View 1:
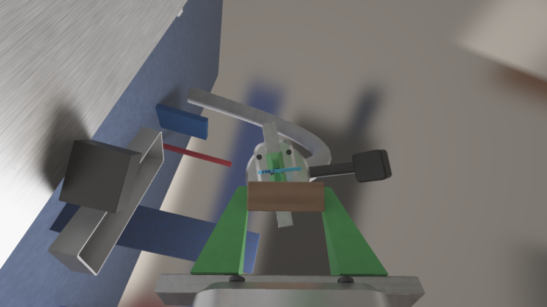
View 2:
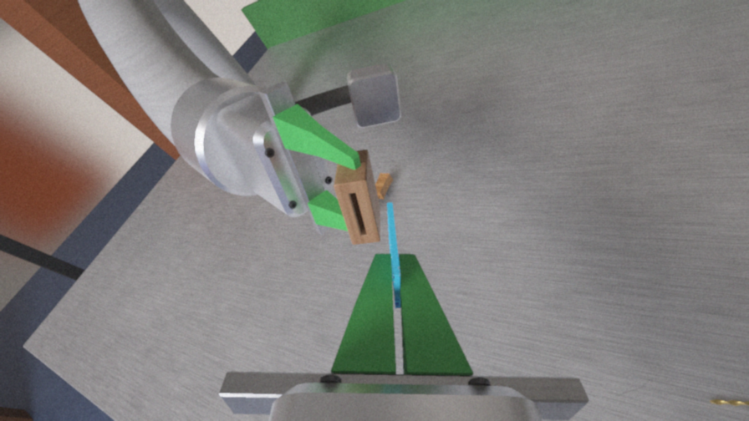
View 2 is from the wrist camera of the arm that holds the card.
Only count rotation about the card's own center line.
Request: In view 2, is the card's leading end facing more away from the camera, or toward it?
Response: away

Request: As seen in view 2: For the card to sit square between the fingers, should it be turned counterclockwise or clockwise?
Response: clockwise

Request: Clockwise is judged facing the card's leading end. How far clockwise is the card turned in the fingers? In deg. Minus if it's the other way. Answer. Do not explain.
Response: +4
